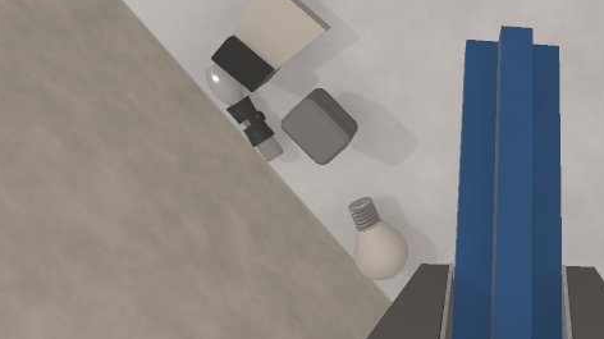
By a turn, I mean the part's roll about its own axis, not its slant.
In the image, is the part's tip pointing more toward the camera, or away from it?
Away
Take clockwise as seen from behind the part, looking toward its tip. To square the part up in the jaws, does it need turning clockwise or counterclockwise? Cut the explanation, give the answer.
Counterclockwise
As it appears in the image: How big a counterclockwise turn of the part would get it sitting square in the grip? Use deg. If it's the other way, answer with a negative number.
+6
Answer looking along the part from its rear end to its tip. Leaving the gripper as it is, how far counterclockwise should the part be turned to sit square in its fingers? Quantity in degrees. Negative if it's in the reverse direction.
+6
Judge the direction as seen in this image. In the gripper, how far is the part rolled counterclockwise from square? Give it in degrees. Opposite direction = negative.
-6
